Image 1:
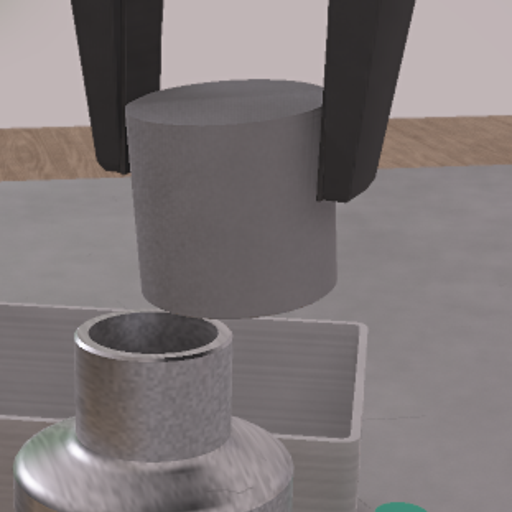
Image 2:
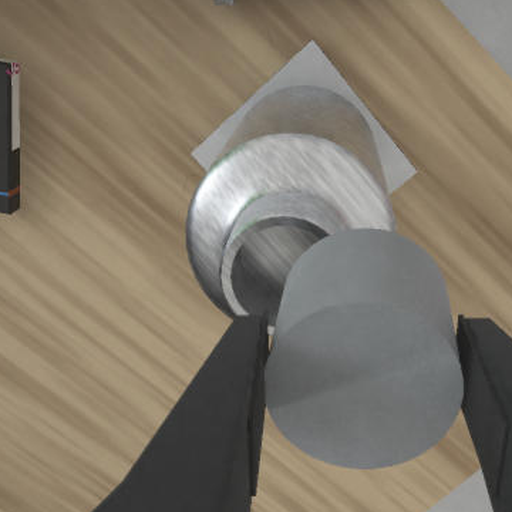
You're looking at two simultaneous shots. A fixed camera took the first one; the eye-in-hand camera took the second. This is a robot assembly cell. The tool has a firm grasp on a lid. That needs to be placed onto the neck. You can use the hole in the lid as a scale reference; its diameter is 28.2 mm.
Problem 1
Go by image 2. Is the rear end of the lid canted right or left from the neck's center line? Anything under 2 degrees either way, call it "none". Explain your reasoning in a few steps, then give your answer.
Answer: Leading end at (364, 305)
30 mm back along its center line: (362, 391)
If it were straight, that would be at (371, 377)
The difference has a component of 8.7 px left
At about 6.29 px/mm, that's 8.7 / 6.29 = 1.4 mm
Its rear end leans asin(1.4 / 30) = 3° that way, so its leading end points right
Final answer: Left
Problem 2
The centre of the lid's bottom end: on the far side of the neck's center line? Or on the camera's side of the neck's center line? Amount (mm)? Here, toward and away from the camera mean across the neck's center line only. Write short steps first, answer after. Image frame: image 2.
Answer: Image 2: leading end at (364, 305), neck at (284, 278)
Image 1: leading end at (239, 283), neck at (153, 331)
Let g be the gap along the axis, d the offset away from image 2's camera, and s the offset to the right in image 2
s ≈ 16.2 mm
In image 2 it looks 2.4 mm out along the axis: 0.35 g + 0.93 d - 0.14 s = 2.4
In image 1 it looks 7.9 mm out along the axis: 0.95 g - 0.29 d - 0.15 s = 7.9
Solving: g = 11.1 mm, d = 0.8 mm
Final answer: Far side, 0.8 mm
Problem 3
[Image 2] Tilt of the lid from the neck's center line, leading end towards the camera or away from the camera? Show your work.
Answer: Leading end at (364, 305)
30 mm back along its center line: (362, 391)
If it were straight, that would be at (371, 377)
The difference has a component of 14.7 px away from the camera
At about 5.54 px/mm, that's 14.7 / 5.54 = 2.7 mm
Its rear end leans asin(2.7 / 30) = 5° that way, so its leading end points towards the camera
Final answer: Towards
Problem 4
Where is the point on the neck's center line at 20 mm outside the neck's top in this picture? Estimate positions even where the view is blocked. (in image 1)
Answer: (153, 218)
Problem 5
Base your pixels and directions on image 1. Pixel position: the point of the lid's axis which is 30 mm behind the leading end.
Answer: (228, 100)
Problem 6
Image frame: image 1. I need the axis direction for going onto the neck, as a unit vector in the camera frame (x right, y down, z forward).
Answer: [-0.01, 0.94, 0.35]
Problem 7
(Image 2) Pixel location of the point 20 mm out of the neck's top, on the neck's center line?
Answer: (278, 316)
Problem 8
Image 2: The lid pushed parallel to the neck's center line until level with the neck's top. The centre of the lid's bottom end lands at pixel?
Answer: (362, 285)
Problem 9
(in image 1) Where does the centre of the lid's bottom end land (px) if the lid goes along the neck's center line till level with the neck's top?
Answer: (237, 347)
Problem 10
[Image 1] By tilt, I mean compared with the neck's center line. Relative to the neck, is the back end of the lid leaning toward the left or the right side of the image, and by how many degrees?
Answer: Toward the left side, 5 degrees
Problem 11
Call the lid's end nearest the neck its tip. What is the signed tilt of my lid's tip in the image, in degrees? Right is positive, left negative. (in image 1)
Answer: 5°
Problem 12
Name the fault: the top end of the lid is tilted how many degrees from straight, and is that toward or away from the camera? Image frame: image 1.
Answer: 3 degrees toward the camera
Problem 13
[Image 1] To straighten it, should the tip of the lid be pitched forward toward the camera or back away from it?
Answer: The tip should be pitched forward toward the camera.
